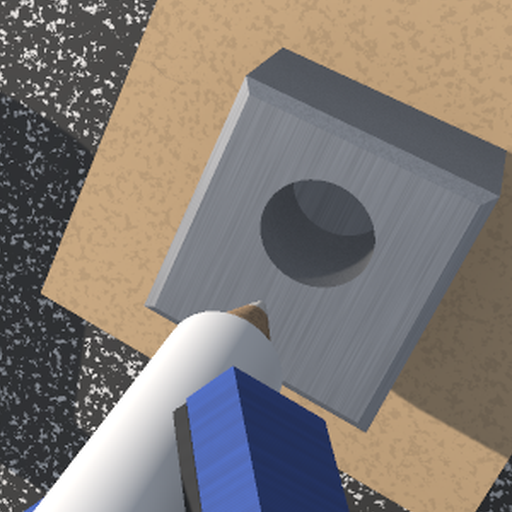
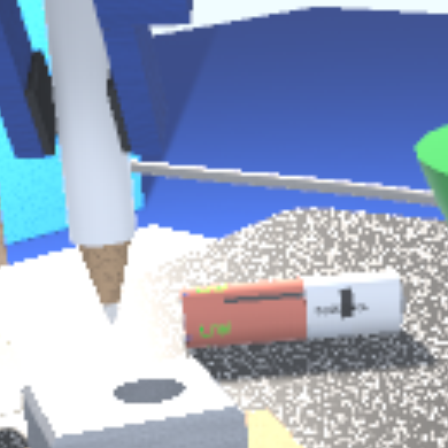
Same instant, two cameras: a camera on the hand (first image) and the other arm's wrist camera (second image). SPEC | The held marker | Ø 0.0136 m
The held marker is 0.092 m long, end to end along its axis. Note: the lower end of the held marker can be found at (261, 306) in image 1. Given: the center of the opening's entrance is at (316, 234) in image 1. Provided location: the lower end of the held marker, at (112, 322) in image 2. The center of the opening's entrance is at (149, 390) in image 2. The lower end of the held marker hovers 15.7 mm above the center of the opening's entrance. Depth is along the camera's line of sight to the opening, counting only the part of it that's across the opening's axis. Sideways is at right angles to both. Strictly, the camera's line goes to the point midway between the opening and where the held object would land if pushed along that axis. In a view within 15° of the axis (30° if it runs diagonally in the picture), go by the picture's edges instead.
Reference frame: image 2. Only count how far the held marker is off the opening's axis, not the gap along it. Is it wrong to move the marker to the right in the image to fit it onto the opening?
No
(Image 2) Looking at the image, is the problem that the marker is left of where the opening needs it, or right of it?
It's left of it.
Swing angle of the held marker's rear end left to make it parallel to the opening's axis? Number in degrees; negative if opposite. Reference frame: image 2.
0
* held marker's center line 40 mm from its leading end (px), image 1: (160, 467)
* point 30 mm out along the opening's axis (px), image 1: (265, 319)
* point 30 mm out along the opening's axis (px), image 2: (136, 253)
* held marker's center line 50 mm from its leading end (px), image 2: (86, 76)
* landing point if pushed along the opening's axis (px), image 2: (119, 392)
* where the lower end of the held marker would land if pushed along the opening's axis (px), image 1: (287, 263)
